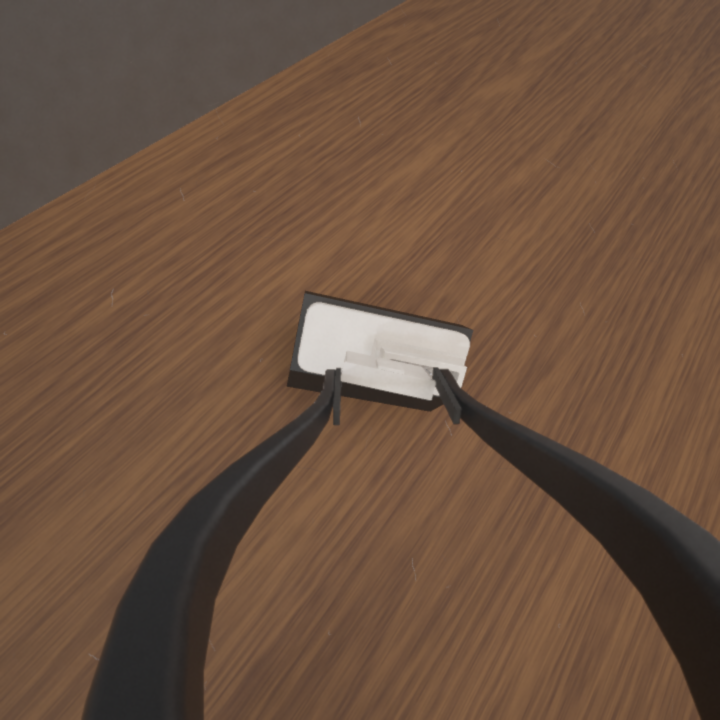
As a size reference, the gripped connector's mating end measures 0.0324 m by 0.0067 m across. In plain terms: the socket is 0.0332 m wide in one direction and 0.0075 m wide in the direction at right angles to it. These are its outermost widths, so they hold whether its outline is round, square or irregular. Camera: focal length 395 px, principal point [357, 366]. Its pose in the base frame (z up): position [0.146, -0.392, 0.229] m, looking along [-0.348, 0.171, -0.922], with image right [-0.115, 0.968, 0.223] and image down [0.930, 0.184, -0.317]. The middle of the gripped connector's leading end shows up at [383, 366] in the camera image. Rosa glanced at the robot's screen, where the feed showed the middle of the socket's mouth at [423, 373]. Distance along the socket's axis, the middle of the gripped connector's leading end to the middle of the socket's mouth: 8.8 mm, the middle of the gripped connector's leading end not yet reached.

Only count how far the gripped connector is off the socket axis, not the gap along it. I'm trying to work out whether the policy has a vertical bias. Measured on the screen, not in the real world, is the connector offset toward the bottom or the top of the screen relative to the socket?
Top
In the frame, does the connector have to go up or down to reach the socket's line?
It has to go down in the frame.
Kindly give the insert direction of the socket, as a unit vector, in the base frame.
[-0.56, 0.00, -0.83]
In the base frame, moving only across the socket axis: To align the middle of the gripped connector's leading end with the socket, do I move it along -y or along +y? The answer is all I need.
+y
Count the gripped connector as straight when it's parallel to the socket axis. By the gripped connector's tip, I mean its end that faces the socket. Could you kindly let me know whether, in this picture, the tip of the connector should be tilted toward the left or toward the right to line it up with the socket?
The tip should be tilted toward the left.
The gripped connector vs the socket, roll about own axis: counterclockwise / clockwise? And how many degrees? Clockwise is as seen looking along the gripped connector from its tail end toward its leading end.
0°
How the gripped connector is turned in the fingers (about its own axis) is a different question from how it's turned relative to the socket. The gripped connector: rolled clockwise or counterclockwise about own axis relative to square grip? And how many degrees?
Clockwise, 13°
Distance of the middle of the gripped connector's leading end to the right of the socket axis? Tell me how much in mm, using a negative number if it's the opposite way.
-19.8
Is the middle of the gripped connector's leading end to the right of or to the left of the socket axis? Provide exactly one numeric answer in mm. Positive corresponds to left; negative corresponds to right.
19.8
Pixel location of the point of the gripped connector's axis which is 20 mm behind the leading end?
[387, 379]
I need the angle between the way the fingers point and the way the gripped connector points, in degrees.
8°
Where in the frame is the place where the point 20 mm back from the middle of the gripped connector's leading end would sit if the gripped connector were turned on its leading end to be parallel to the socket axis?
[393, 380]
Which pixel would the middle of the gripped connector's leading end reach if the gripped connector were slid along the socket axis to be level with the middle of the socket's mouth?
[379, 361]
